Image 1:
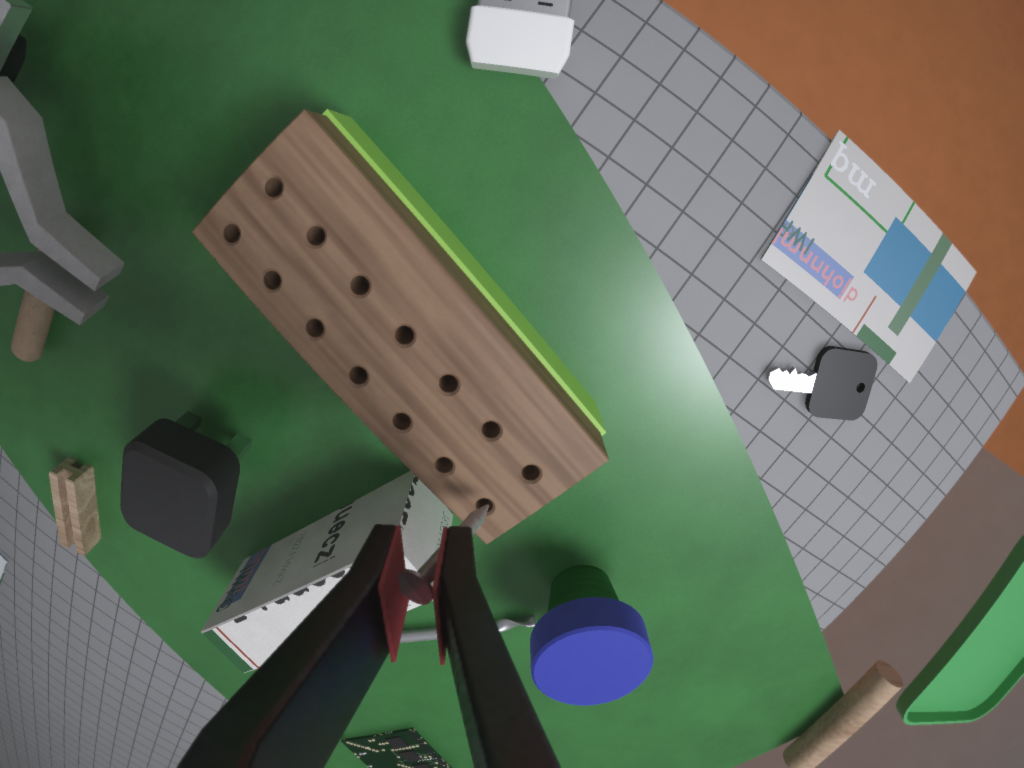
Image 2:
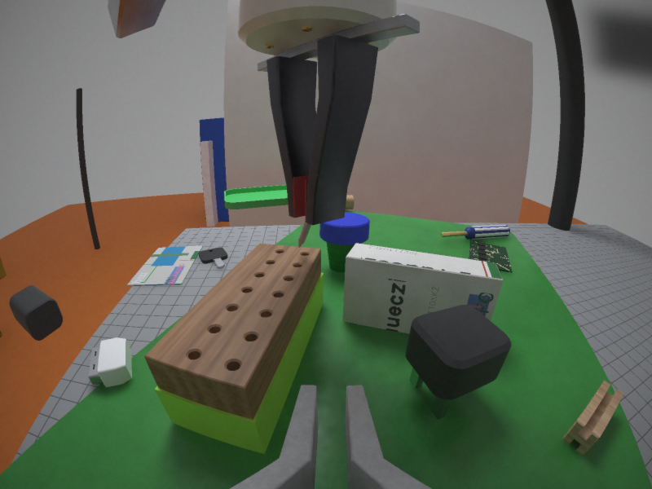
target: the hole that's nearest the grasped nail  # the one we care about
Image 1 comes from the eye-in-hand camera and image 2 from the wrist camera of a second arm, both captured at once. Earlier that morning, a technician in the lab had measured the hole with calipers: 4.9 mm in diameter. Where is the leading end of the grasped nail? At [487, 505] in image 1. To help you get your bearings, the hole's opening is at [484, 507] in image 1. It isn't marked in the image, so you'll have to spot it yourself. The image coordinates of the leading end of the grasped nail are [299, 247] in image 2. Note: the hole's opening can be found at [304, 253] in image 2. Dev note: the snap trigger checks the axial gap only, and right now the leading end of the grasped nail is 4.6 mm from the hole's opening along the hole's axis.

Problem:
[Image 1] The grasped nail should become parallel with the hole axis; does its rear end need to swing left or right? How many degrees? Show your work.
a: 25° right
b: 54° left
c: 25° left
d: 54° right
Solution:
Tip at [487, 505]
30 mm back along its center line: [428, 572]
If it were straight, that would be at [483, 576]
The difference has a component of 55.5 px left
At about 4.41 px/mm, that's 55.5 / 4.41 = 12.6 mm
Its rear end leans asin(12.6 / 30) = 25° that way, so its tip points right
So: a
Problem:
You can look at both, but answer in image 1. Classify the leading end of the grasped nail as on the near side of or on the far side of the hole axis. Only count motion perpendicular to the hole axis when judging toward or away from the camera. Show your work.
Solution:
Image 1: tip at [487, 505], hole at [484, 507]
Image 2: tip at [299, 247], hole at [304, 253]
Let g be the gap along the axis, d the offset away from image 1's camera, and s the offset to the right in image 1
s ≈ 1.0 mm
In image 1 it looks -0.5 mm out along the axis: 0.54 g + 0.84 d = -0.5
In image 2 it looks 3.8 mm out along the axis: 0.92 g + 0.2 d + 0.34 s = 3.8
Solving: g = 4.5 mm, d = -3.5 mm
So: near side
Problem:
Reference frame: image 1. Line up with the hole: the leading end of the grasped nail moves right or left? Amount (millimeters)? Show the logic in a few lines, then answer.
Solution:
Tip at [487, 505], hole at [484, 507]
Gap along the axis ≈ 4.6 mm
Pushed straight in, it lands at [488, 496]
Its miss has a component of 3.6 px right
Scale that way ≈ 3.63 px/mm
Offset = 3.6 / 3.63 = 1.0 mm
So: left, 1.0 mm
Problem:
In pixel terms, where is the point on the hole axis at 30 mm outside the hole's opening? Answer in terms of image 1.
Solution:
[478, 575]
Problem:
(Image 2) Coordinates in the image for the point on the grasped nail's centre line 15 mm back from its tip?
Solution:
[305, 229]
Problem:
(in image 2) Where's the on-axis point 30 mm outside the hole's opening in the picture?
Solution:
[304, 206]
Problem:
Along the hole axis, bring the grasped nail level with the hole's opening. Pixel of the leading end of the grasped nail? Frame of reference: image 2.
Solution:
[299, 254]
